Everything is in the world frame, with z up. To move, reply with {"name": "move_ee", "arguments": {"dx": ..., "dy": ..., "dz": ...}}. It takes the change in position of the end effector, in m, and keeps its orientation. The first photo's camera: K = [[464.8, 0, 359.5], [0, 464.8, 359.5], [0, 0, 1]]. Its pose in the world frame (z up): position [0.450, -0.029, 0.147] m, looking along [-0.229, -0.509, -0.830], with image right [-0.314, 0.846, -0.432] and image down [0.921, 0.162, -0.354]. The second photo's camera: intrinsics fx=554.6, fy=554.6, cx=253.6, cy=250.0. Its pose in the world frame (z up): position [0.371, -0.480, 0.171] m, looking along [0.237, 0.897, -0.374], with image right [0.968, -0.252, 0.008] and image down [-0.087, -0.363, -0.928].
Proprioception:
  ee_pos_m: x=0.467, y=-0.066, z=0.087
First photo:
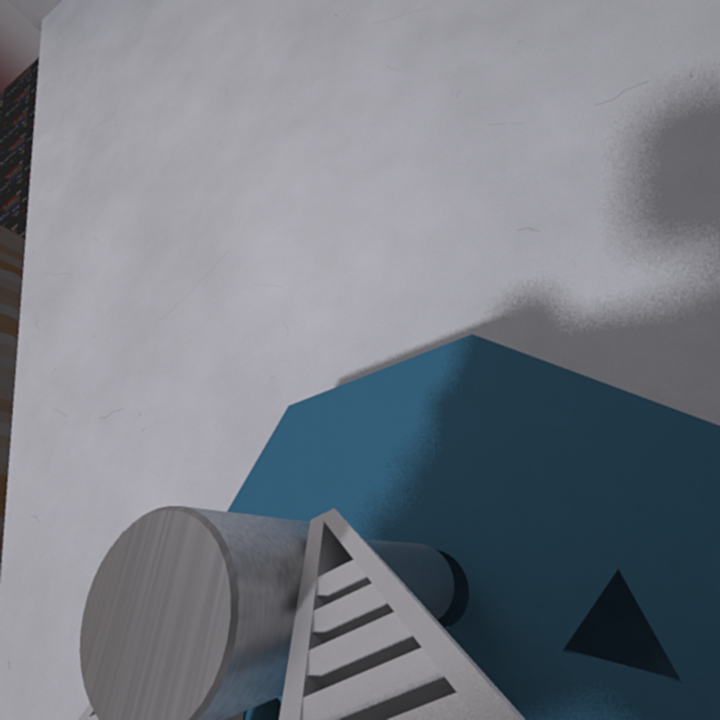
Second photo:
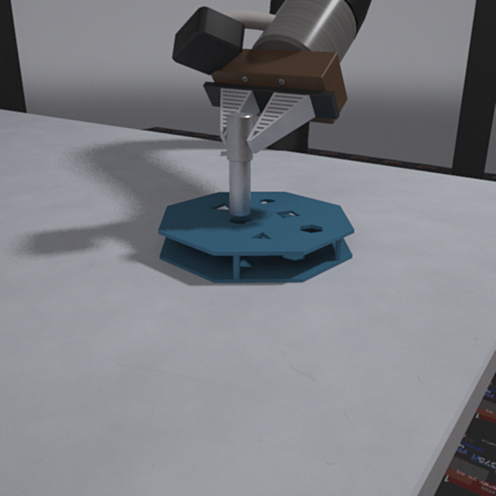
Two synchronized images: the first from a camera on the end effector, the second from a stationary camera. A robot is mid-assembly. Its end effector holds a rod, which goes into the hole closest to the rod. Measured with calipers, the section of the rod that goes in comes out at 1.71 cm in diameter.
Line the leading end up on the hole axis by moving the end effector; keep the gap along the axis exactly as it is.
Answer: {"name": "move_ee", "arguments": {"dx": 0.001, "dy": 0.002, "dz": 0.000}}
